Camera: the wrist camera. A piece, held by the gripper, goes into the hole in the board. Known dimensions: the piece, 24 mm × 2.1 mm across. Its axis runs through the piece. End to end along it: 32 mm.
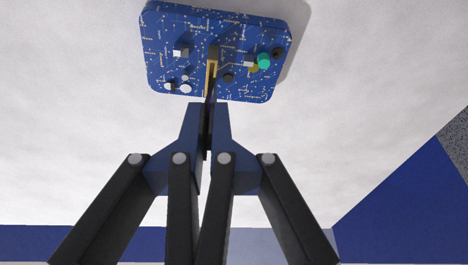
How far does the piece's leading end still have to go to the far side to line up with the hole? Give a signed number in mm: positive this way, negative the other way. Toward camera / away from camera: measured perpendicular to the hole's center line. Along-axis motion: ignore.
-2.0

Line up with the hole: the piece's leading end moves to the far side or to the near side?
near side

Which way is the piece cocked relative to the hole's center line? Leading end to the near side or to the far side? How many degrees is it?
21 degrees to the far side

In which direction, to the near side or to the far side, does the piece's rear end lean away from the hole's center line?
near side

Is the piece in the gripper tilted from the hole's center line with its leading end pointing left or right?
right

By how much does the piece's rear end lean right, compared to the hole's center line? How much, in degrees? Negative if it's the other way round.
-4

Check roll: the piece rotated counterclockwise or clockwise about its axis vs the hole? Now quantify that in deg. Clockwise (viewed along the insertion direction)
9 degrees counterclockwise

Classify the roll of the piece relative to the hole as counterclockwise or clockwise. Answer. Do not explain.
counterclockwise
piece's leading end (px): (214, 98)
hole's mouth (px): (210, 80)
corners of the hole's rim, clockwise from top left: (210, 62), (214, 63), (210, 96), (206, 96)
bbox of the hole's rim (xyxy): [206, 62, 214, 96]
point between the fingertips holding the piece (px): (209, 117)
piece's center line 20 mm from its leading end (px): (211, 115)
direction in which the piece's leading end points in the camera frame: [0.03, -0.51, 0.86]
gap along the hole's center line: 12.3 mm
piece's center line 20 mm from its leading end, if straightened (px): (213, 127)
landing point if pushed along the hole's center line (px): (215, 83)
